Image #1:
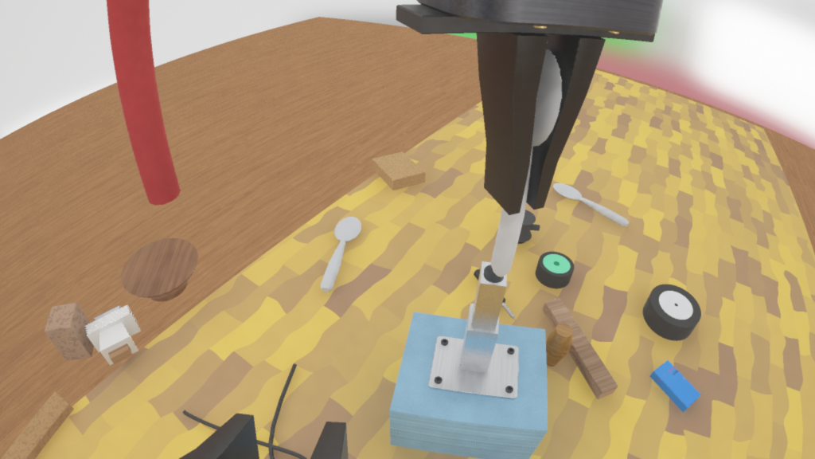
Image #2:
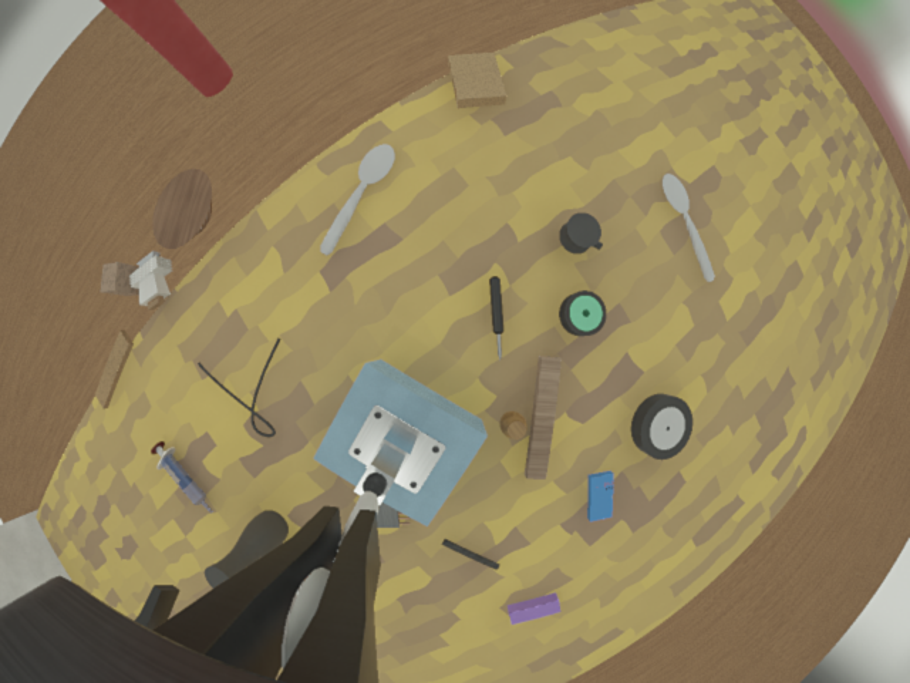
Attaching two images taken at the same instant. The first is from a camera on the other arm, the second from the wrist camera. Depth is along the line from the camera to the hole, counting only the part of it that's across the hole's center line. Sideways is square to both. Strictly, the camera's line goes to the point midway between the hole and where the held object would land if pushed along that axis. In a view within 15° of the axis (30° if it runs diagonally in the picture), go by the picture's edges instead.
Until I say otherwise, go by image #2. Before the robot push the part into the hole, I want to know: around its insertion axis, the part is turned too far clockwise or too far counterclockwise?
Too far counterclockwise
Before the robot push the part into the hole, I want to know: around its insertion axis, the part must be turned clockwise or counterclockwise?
Clockwise
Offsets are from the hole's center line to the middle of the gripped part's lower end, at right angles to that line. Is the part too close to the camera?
No.
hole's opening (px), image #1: (493, 273)
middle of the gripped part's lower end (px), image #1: (499, 272)
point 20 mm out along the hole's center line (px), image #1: (500, 244)
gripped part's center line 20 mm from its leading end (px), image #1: (506, 240)
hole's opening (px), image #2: (374, 485)
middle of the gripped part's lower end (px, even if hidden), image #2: (370, 500)
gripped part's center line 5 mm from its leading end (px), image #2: (369, 504)
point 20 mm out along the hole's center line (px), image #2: (364, 503)
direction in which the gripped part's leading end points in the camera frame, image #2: [-0.06, 0.05, 1.00]
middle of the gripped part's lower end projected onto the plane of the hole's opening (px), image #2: (373, 495)
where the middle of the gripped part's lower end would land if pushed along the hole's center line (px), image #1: (497, 280)
